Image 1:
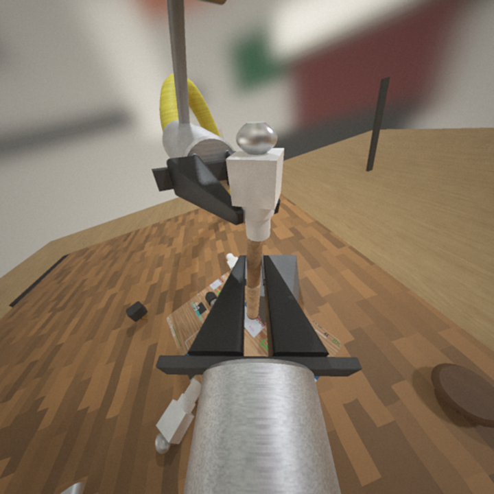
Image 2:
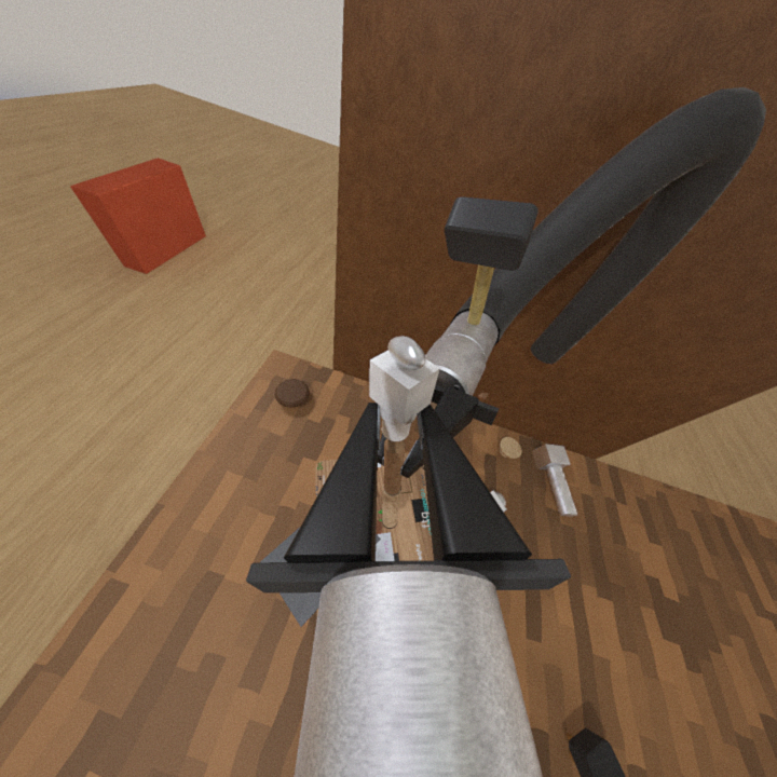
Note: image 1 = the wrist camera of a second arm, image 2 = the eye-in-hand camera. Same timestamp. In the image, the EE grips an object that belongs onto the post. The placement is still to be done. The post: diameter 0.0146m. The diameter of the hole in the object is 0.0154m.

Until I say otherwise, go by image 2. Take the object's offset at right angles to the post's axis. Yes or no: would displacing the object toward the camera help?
Yes
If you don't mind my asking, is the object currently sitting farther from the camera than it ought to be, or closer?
farther
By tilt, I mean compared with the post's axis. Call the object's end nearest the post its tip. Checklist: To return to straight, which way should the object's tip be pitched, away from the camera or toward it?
The tip should be pitched 2° toward the camera.
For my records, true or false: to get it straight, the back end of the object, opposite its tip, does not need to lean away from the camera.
False
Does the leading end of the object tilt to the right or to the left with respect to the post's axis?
Left
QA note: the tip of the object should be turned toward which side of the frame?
Right
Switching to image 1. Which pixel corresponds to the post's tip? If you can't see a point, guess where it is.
[254, 237]
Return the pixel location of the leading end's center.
[258, 234]
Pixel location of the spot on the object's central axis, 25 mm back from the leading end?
[257, 206]
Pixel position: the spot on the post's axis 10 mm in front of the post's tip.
[255, 228]
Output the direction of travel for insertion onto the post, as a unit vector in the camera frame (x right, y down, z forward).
[0.01, 0.73, 0.69]
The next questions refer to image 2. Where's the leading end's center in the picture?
[395, 429]
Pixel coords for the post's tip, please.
[394, 442]
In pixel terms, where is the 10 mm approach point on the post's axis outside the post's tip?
[395, 434]
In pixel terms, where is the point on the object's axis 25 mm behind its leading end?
[398, 406]
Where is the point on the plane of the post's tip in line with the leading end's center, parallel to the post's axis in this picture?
[394, 436]
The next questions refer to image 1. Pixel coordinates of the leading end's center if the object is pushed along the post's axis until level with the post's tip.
[257, 241]
